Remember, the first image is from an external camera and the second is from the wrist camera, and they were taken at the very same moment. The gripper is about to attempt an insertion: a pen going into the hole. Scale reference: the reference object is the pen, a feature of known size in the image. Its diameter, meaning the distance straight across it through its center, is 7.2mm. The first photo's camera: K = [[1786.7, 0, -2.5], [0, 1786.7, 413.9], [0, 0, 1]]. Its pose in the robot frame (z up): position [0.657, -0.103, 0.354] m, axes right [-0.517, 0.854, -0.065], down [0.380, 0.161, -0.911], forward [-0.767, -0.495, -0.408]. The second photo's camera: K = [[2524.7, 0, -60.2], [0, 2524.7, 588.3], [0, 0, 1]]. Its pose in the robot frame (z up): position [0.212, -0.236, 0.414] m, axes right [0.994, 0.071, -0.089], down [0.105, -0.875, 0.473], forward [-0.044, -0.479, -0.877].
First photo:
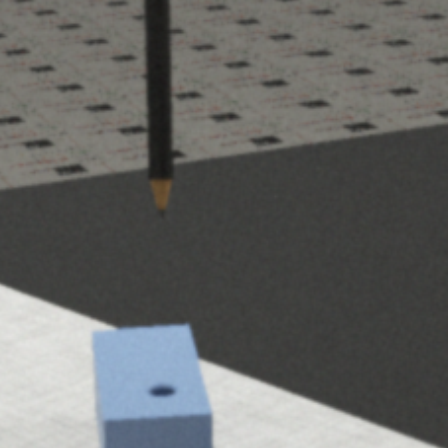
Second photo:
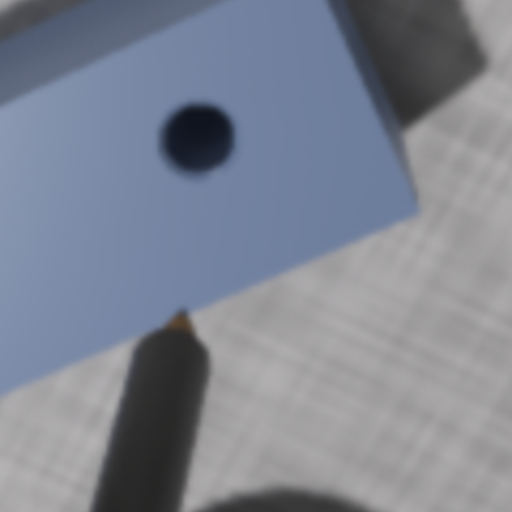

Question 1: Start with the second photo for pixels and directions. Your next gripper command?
Tilt the pen's tail end 5 degrees to the right, pivoting on its leading end. Move the pen 1.5 mm to the right and 1.0 mm away from the viewer. Then slide it straight in.
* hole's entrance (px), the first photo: (161, 390)
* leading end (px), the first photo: (161, 218)
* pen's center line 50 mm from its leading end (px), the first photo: (157, 40)
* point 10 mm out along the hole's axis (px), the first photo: (161, 359)
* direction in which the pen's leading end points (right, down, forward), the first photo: [0.05, 0.95, 0.32]
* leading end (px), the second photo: (183, 312)
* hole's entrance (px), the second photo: (199, 140)
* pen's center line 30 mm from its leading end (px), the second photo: (148, 458)
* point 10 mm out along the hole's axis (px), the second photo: (199, 169)
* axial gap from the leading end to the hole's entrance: 53.0 mm
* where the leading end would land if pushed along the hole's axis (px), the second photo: (185, 132)
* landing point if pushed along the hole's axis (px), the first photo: (166, 388)
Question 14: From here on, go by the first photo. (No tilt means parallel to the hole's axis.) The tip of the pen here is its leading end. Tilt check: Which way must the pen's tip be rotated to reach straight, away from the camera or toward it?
The tip must be rotated 6° away from the camera.
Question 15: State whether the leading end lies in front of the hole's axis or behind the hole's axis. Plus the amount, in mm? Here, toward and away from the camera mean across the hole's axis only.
behind, 1.1 mm
